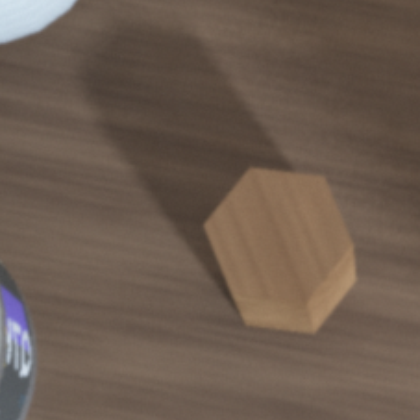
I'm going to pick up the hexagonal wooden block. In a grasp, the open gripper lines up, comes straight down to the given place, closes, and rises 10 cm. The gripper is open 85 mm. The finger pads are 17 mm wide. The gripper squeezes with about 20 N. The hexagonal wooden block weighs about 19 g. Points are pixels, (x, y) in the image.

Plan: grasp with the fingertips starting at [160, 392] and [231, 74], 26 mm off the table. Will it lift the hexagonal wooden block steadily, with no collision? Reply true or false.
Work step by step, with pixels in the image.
Way in: clear.
The fingers overlap it by 10 mm from their tips.
They meet a corner or a slope.
That's too steep for friction to hold.
Answer: false
